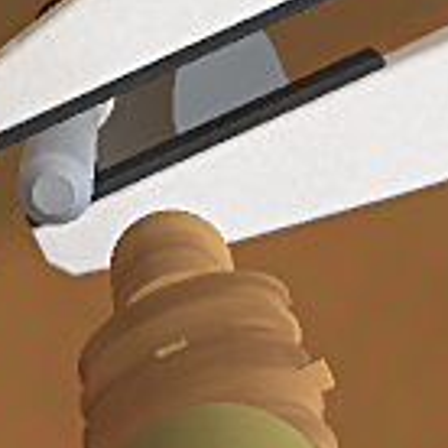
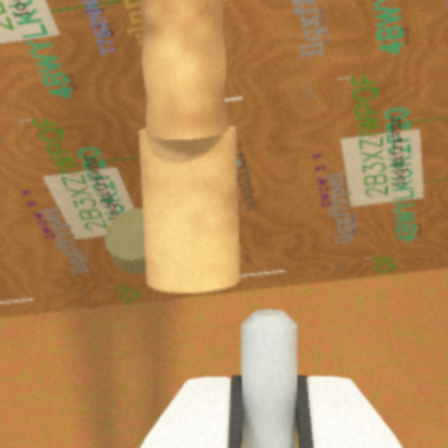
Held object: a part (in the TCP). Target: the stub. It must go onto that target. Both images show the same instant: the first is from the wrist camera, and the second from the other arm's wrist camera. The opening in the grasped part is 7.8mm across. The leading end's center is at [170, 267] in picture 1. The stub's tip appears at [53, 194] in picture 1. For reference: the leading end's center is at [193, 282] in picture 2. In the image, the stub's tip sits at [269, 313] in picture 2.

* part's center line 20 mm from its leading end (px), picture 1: [184, 340]
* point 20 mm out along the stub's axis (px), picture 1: [44, 261]
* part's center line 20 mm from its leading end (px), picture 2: [186, 119]
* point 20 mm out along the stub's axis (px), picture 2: [268, 160]
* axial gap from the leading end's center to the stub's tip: 5.7 mm
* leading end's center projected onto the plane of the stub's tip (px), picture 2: [194, 327]
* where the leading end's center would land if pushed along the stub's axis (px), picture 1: [170, 248]
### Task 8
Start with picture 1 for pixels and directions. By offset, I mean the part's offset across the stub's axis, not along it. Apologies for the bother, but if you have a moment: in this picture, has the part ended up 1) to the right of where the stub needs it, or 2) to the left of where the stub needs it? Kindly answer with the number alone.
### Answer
1
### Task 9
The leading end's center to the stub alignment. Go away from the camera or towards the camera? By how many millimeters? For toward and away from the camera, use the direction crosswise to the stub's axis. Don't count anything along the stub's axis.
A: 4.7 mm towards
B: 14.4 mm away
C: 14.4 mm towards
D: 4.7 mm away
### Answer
A
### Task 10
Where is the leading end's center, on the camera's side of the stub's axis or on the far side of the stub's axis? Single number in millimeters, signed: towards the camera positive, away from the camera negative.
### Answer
-4.7
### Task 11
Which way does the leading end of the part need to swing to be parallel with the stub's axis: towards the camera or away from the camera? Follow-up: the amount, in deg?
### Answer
0°
